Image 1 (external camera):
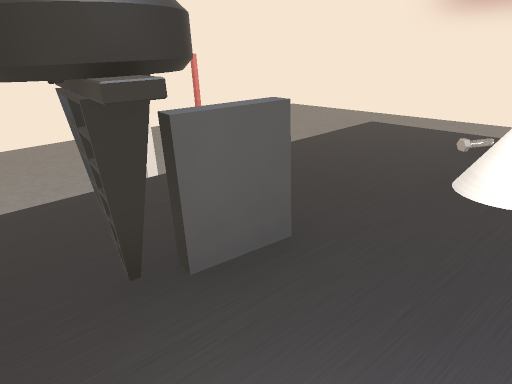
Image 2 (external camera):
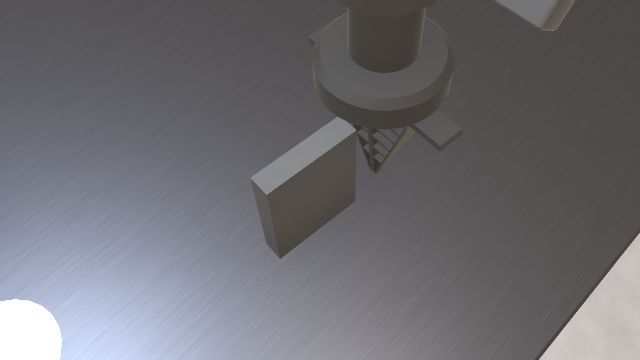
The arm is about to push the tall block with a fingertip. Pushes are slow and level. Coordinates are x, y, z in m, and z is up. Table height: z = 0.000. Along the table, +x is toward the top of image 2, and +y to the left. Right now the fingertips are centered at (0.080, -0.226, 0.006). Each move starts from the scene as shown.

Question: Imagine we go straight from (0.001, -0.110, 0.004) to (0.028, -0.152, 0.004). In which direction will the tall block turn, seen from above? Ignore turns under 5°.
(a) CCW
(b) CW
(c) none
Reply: c

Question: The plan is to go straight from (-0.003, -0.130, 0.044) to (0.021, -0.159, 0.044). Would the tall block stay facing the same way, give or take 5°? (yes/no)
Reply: yes

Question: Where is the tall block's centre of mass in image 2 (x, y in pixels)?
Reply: (308, 190)

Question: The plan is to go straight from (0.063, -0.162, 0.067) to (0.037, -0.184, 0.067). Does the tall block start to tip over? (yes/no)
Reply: yes

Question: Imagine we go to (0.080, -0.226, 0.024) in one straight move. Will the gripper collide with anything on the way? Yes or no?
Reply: No

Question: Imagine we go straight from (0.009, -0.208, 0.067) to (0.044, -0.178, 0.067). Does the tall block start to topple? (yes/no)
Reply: yes
